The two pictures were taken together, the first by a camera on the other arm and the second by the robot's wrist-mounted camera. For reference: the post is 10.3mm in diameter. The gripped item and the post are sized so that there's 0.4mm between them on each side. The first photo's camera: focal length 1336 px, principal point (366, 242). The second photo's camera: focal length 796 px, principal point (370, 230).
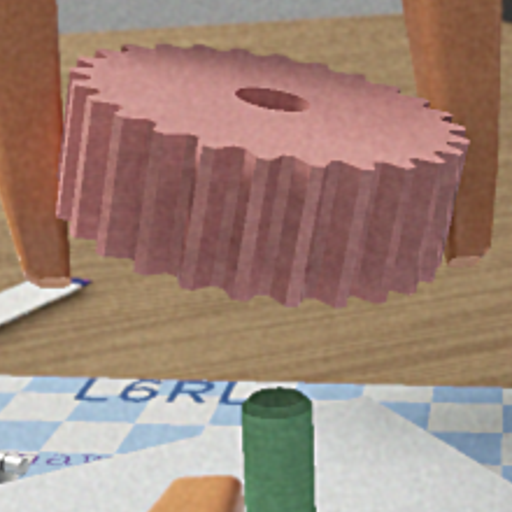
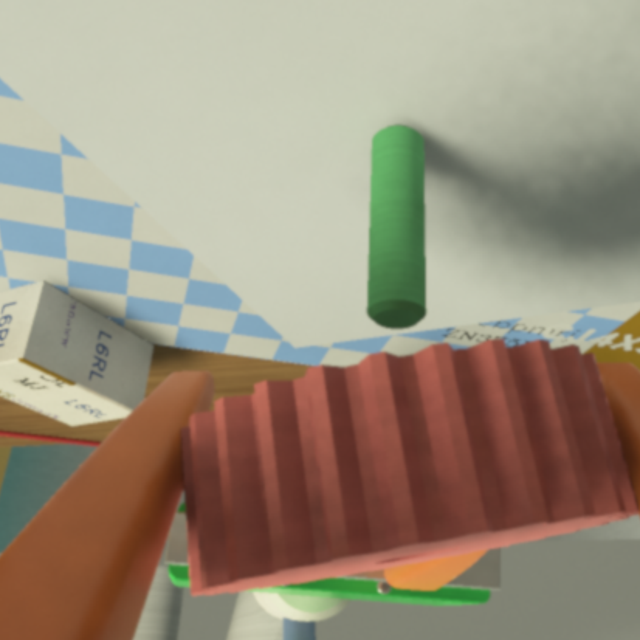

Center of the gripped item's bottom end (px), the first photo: (251, 224)
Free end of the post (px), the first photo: (276, 397)
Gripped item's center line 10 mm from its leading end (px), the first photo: (262, 161)
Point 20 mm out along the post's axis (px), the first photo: (271, 262)
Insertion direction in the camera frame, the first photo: [0.02, 0.96, 0.27]
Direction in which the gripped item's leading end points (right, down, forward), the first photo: [-0.19, 0.92, 0.34]
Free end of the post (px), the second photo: (396, 319)
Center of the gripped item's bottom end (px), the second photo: (390, 407)
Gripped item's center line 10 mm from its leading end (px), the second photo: (403, 481)
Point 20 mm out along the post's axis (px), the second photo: (395, 434)
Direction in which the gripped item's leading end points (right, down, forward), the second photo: [-0.16, -0.90, 0.41]
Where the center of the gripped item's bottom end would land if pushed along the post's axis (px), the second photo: (392, 274)
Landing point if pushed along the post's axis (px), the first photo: (256, 359)

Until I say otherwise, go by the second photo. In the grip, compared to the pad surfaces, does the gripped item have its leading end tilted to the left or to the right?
Left

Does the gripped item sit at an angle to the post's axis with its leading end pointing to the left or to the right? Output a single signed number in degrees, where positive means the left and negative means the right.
11

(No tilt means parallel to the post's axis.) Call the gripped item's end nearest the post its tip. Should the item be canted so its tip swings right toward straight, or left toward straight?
Right

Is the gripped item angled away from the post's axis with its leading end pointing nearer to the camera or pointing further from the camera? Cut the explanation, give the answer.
Nearer

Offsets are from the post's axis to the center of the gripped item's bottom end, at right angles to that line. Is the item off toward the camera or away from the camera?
toward the camera

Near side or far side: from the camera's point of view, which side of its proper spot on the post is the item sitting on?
Near side

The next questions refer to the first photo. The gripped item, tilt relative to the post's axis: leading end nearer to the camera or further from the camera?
Further

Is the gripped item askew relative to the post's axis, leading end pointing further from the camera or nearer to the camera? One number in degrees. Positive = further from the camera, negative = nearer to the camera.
6

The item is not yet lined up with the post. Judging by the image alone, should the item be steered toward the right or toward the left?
Toward the right

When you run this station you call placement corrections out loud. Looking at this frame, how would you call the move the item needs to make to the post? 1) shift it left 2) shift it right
2
